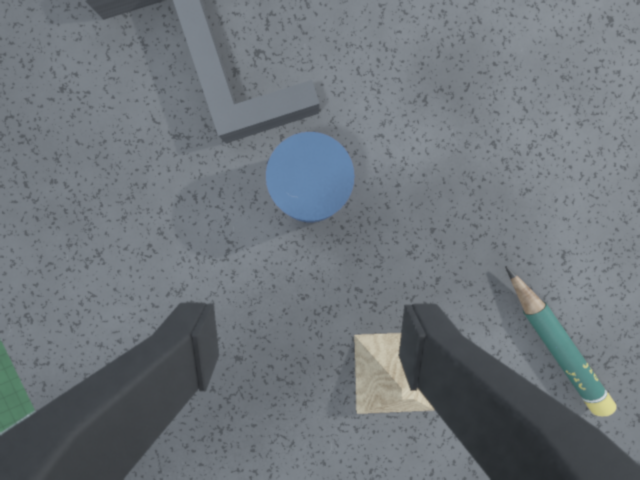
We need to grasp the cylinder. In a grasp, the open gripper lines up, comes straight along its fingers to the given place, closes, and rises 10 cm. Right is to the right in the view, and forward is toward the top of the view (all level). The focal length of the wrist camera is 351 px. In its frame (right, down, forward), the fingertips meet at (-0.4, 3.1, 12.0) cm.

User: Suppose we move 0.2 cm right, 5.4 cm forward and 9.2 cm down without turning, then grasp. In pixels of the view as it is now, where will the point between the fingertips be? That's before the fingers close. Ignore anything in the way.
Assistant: (312, 198)

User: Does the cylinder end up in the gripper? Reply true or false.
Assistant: true

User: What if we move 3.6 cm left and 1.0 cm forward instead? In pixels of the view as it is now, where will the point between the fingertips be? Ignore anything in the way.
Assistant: (204, 301)

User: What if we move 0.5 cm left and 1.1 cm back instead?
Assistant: (295, 360)

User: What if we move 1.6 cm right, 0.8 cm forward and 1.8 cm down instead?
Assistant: (351, 295)

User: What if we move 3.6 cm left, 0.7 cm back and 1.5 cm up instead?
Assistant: (188, 367)

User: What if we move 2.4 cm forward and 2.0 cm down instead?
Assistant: (309, 256)

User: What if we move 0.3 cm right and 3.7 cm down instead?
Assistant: (316, 306)

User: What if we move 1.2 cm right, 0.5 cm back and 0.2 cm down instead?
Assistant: (345, 342)

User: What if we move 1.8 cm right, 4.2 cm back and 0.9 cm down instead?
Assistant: (357, 435)
